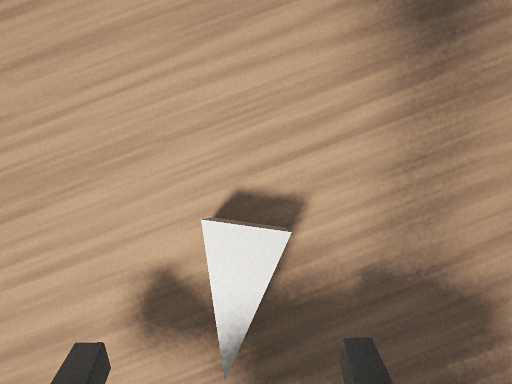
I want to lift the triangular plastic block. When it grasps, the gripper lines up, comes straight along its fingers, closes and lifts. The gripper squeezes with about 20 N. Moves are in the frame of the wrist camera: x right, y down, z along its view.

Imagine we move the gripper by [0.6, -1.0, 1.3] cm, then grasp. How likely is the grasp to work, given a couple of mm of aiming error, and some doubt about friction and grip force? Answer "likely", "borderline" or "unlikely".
borderline

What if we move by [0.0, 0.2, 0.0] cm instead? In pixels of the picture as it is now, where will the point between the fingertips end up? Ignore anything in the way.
[224, 358]

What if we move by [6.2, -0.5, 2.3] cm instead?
[384, 316]
